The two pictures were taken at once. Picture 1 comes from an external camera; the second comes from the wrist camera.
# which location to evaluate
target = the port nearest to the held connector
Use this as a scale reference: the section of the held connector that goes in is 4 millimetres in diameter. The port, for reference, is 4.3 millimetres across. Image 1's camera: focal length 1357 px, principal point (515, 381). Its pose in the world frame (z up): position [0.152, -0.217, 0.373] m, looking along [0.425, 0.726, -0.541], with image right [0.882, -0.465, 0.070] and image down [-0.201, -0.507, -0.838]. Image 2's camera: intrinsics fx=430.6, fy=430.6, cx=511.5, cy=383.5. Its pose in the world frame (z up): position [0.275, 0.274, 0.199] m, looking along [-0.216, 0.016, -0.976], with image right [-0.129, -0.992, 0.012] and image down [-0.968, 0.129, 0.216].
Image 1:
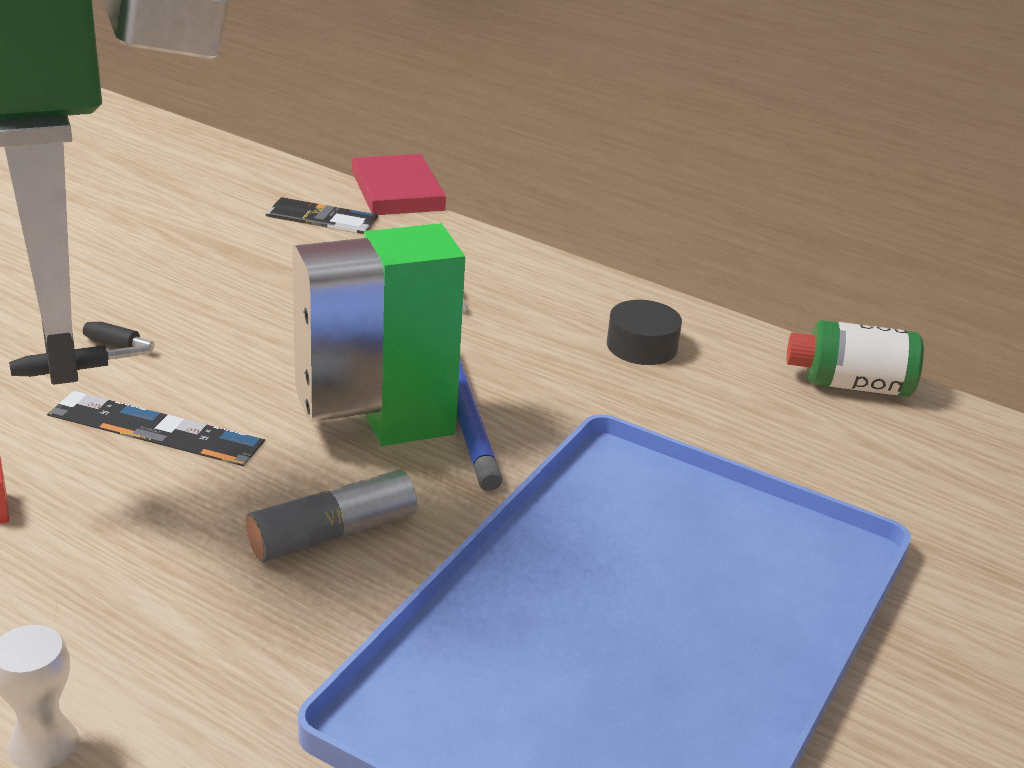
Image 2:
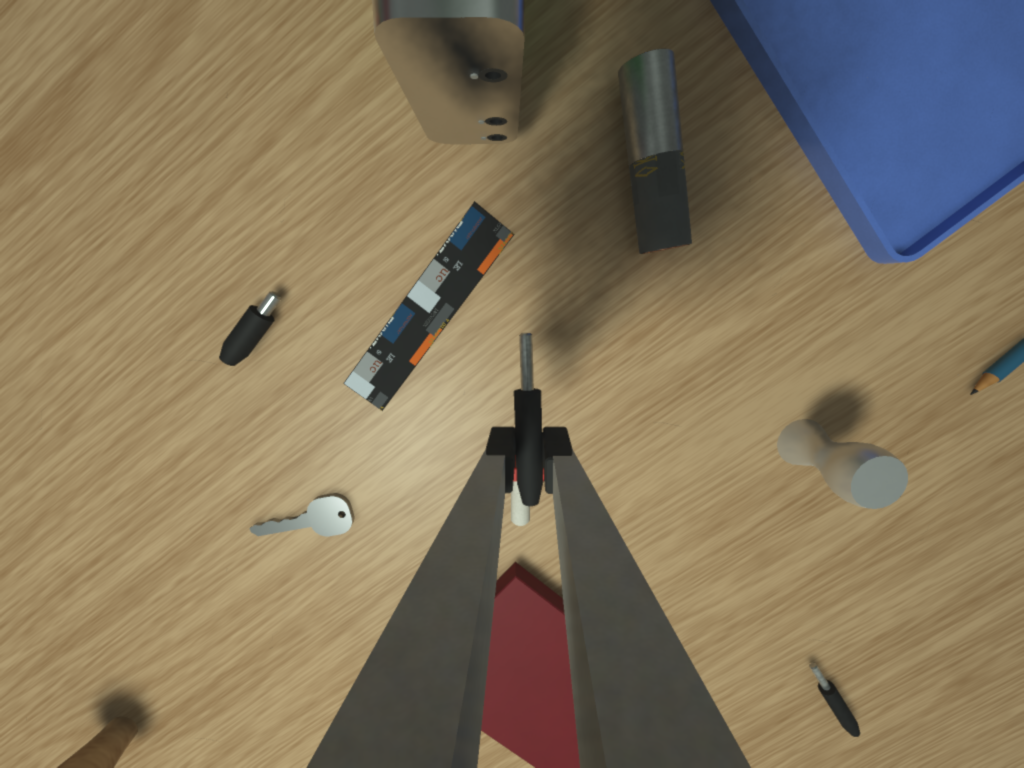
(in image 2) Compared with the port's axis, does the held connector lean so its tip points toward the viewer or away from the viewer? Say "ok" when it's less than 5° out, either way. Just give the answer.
ok
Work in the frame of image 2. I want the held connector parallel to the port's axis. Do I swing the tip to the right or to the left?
right
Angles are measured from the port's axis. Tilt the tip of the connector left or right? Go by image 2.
Right
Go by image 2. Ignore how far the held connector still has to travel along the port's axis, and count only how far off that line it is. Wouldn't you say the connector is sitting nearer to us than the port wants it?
No
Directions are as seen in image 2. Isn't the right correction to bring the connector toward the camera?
Yes
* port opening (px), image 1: (306, 316)
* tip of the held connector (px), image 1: (151, 349)
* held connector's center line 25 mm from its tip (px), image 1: (88, 357)
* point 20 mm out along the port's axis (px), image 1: (260, 321)
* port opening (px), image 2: (493, 75)
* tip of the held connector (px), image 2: (525, 332)
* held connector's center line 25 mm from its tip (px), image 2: (528, 412)
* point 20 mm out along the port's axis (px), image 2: (494, 158)
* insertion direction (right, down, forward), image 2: [-0.01, -0.98, -0.22]
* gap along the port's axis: 68 mm
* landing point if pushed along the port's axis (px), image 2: (525, 77)
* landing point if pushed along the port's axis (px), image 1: (311, 328)
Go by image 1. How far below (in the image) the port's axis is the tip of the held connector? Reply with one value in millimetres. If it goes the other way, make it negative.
6
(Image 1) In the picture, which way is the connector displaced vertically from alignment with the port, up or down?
Down
